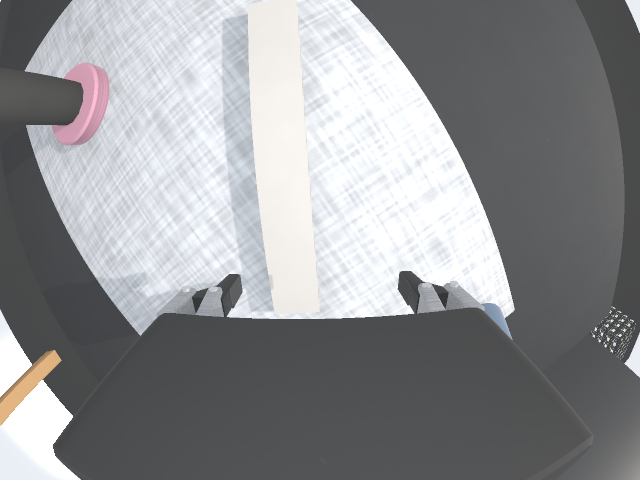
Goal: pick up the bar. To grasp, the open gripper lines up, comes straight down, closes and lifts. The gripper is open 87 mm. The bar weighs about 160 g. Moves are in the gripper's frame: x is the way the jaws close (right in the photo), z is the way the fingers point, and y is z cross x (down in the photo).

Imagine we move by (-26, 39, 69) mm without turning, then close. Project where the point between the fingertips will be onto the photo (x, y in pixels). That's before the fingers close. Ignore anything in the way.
(289, 289)

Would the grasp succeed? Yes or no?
Yes
